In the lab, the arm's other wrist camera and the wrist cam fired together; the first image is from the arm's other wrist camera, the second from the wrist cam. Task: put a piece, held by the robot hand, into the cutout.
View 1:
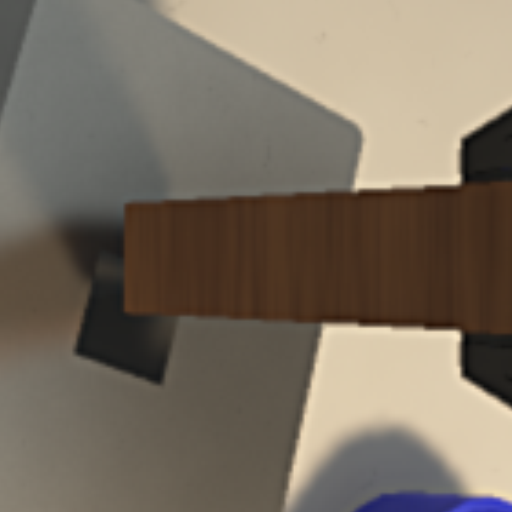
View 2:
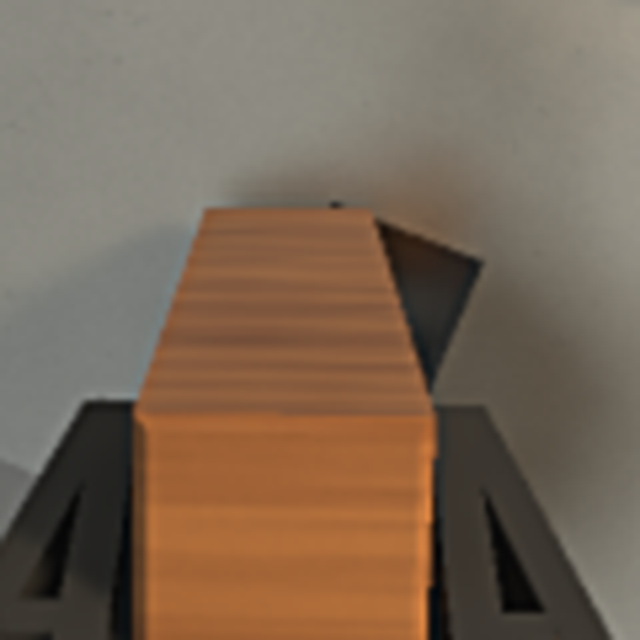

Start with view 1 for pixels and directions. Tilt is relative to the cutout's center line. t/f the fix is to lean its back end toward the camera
false

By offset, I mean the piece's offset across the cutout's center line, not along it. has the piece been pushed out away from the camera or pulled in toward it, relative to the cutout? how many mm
pushed out away from the camera, 3.4 mm

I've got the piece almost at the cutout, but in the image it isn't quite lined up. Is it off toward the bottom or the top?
top

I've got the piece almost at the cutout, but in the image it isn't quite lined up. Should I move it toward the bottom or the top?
bottom

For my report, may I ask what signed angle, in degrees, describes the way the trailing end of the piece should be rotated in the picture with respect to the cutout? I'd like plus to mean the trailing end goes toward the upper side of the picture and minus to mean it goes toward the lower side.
+5°

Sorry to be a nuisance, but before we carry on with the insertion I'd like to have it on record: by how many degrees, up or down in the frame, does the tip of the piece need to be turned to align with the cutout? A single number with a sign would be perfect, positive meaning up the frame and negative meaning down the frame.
-5°

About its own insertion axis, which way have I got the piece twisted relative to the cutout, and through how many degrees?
Counterclockwise, through 20 degrees.

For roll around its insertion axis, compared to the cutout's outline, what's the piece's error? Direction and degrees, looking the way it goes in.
Counterclockwise 20°

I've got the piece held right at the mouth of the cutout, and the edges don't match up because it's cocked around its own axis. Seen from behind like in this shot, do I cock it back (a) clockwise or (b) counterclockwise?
a
